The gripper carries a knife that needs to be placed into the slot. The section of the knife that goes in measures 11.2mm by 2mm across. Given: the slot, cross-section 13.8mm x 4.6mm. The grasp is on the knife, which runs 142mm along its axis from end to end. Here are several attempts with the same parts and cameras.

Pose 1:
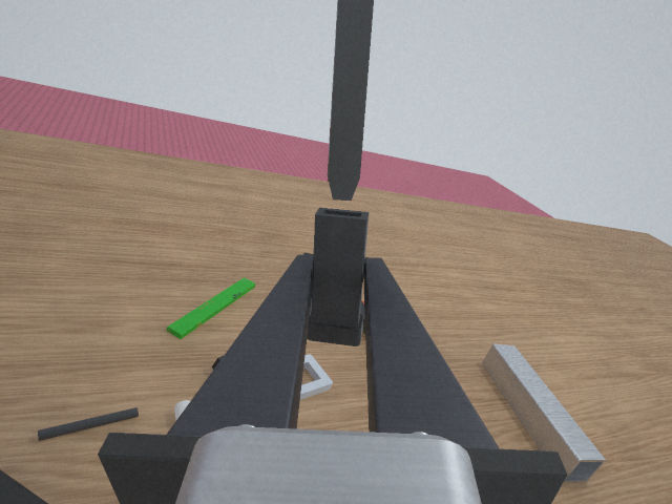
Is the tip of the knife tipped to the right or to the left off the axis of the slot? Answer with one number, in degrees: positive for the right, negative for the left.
-0.4

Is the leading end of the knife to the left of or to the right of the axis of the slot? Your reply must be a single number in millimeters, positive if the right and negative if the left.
-0.5

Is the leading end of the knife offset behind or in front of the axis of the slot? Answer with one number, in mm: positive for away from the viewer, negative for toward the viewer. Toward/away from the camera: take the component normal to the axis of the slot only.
-5.5

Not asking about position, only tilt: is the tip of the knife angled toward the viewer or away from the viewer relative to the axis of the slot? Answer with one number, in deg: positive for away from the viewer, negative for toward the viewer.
-7.7
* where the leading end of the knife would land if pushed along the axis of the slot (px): (340, 217)

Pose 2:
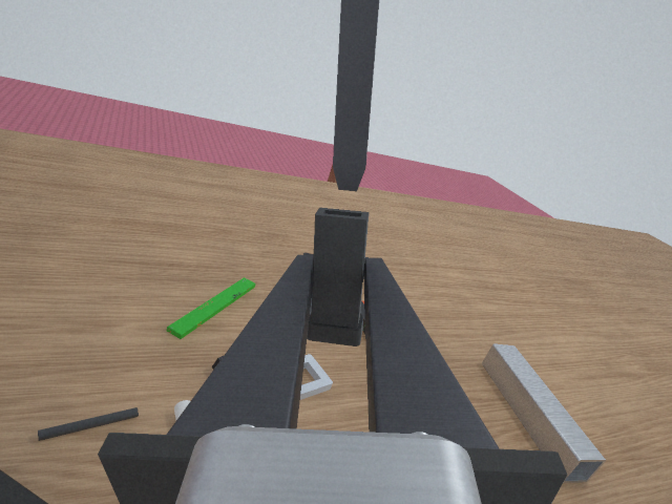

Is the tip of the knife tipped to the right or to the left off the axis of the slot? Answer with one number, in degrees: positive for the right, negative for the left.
0.0

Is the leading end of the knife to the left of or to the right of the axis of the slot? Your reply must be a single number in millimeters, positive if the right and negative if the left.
1.3

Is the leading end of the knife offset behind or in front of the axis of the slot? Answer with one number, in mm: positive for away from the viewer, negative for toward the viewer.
-5.0

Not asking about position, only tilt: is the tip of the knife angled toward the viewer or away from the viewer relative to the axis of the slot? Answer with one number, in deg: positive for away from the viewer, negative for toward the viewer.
0.0
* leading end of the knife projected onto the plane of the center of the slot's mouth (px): (345, 217)

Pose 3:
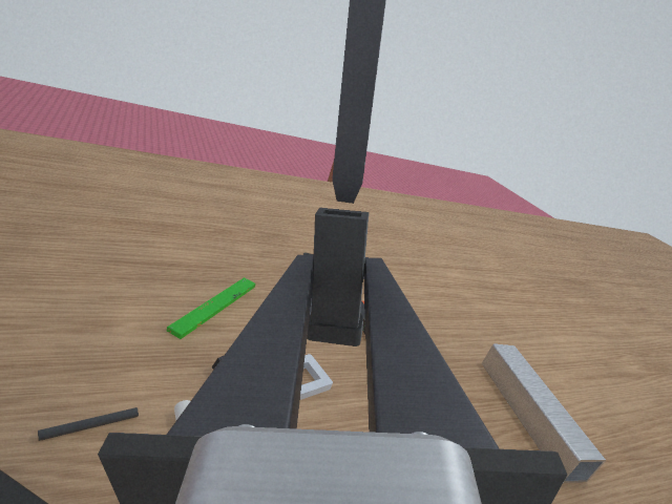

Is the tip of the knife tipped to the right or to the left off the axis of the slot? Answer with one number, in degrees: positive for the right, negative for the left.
-2.6

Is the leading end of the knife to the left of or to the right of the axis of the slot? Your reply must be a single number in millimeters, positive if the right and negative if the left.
0.7

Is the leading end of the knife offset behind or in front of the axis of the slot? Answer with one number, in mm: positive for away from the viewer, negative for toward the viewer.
5.7

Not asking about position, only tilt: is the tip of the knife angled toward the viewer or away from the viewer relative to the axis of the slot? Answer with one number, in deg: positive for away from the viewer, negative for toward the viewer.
2.7
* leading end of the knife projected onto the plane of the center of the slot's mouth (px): (344, 209)
